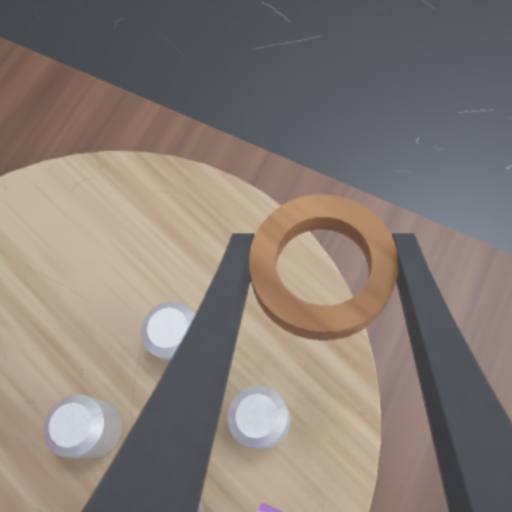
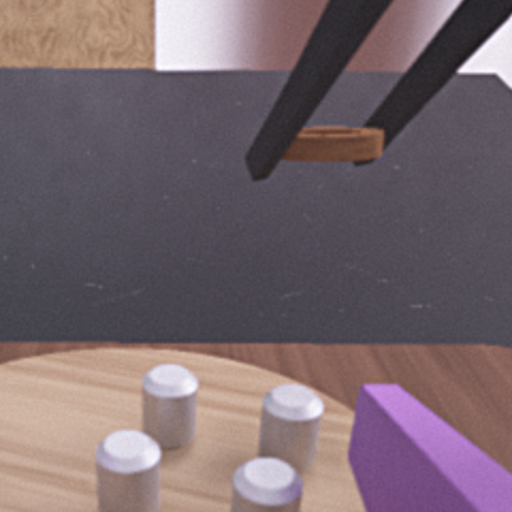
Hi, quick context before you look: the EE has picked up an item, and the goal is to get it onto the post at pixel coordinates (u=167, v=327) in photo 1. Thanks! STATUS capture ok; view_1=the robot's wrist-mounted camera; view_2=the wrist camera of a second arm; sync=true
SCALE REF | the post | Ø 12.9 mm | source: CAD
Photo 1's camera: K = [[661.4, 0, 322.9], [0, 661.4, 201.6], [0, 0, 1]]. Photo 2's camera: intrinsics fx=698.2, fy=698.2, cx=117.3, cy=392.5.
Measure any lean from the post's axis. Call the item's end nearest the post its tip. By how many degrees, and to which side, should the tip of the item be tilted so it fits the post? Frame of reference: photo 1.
3° to the right

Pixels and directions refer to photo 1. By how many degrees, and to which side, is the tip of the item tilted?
3° to the left

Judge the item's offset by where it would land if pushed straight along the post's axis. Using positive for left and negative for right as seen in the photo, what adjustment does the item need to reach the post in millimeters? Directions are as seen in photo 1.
+35.0 mm

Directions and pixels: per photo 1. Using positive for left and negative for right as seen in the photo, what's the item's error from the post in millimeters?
-35.0 mm

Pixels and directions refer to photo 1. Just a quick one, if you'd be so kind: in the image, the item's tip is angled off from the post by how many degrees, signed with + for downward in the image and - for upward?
+7°
